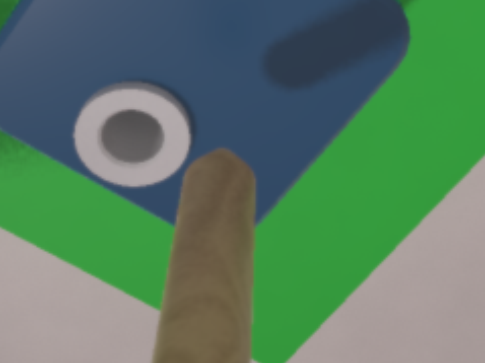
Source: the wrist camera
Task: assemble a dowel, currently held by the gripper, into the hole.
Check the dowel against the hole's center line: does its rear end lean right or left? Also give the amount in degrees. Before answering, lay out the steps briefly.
Tip at (222, 158)
30 mm back along its center line: (209, 281)
If it were straight, that would be at (216, 288)
The difference has a component of 7.7 px left
At about 6.88 px/mm, that's 7.7 / 6.88 = 1.1 mm
Its rear end leans asin(1.1 / 30) = 2° that way, so its tip points right
So: left, 2°
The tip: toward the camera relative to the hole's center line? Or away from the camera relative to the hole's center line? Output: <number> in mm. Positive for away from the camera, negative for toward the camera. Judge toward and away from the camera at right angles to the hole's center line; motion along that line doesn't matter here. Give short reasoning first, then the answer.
Tip at (222, 158), hole at (132, 138)
Gap along the axis ≈ 19.0 mm
Pushed straight in, it lands at (224, 100)
Its miss has a component of 49.1 px toward the camera
Scale that way ≈ 4.12 px/mm
Offset = 49.1 / 4.12 = 11.9 mm
So: -11.9
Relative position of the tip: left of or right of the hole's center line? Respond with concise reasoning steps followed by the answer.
Tip at (222, 158), hole at (132, 138)
Gap along the axis ≈ 19.0 mm
Pushed straight in, it lands at (224, 100)
Its miss has a component of 86.3 px right
Scale that way ≈ 4.83 px/mm
Offset = 86.3 / 4.83 = 17.9 mm
So: right
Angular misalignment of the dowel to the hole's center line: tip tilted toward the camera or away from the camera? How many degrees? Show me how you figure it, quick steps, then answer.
Tip at (222, 158)
30 mm back along its center line: (209, 281)
If it were straight, that would be at (216, 288)
The difference has a component of 6.6 px toward the camera
At about 5.44 px/mm, that's 6.6 / 5.44 = 1.2 mm
Its rear end leans asin(1.2 / 30) = 2° that way, so its tip points away from the camera
So: away, 2°
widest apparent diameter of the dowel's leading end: 25 px
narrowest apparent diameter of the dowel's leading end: 21 px
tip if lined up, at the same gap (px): (117, 201)
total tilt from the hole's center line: 3°
